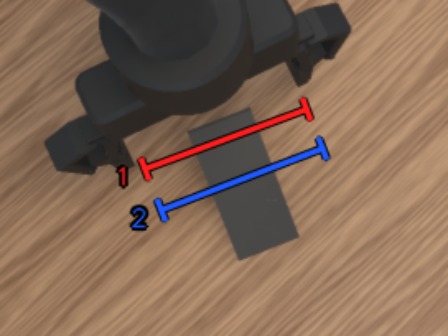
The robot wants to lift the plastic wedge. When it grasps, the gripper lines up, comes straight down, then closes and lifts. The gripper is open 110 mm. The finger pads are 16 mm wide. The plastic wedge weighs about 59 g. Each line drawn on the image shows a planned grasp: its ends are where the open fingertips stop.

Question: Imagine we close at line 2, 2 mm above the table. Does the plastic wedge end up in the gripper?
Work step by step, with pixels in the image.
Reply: Open fingertips: [161, 210] and [322, 148]
Way in: clear.
The fingers overlap it by 24 mm from their tips.
Width at the pads: 40 mm
Once gripped, the pads press on it head-on.
Weight: about 59 g
Center of mass: [238, 170], 4 mm horizontally from the middle of where it's gripped
The pads can hold that.
Answer: Yes
